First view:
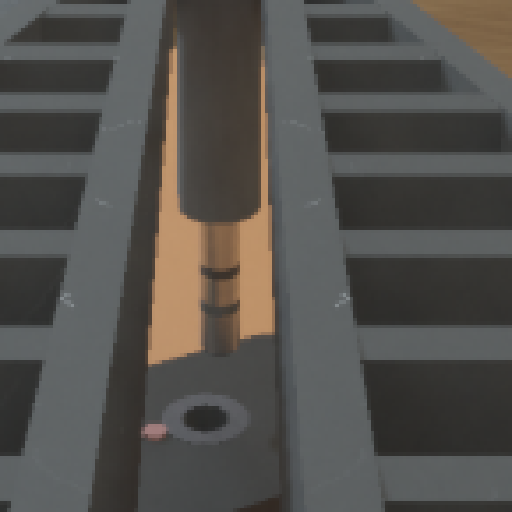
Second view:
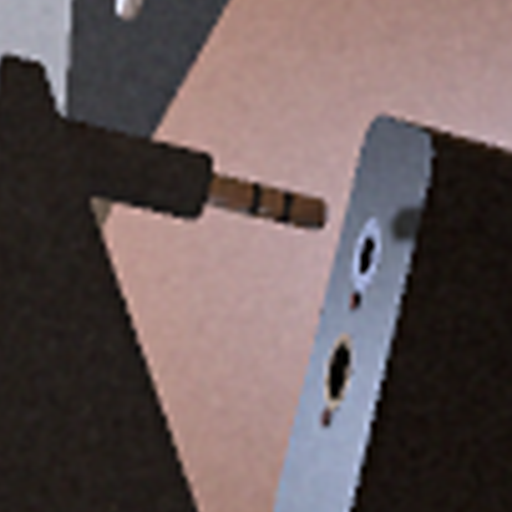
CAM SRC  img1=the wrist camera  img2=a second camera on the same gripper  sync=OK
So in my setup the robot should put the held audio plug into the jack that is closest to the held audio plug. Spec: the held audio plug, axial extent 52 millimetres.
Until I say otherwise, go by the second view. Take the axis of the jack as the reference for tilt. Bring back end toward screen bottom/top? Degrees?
Toward screen top, 2°

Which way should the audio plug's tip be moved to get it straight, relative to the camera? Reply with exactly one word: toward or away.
toward

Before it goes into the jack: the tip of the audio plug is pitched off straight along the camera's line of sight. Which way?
Away from the lens

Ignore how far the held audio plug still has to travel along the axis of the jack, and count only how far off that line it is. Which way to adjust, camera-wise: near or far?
Near.

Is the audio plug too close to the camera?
No.
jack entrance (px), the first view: (205, 418)
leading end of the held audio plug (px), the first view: (219, 348)
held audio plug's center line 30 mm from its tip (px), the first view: (219, 31)
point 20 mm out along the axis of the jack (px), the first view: (205, 204)
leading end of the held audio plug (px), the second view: (323, 216)
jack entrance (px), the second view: (367, 255)
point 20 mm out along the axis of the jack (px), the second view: (189, 206)
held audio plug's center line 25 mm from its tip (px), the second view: (102, 163)
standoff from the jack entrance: 5.0 mm
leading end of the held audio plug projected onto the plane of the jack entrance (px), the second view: (367, 228)
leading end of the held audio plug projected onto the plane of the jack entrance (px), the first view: (220, 400)
